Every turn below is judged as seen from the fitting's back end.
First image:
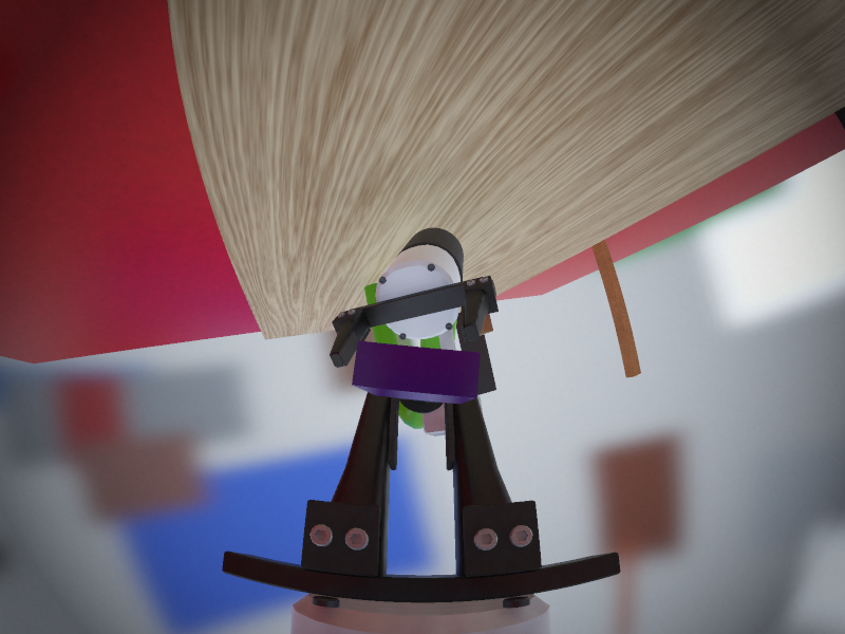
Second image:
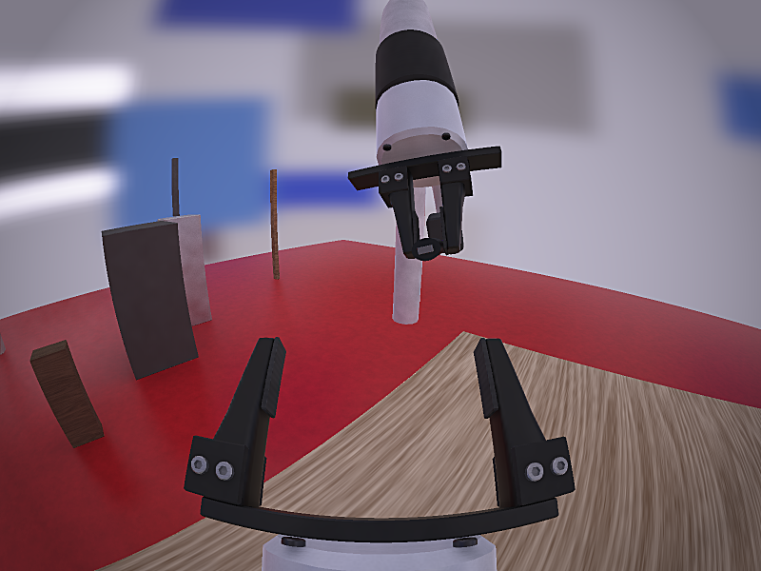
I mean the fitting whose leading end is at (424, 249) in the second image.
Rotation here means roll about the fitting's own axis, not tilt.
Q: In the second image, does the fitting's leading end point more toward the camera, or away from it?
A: toward
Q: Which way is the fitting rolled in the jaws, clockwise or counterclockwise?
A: clockwise
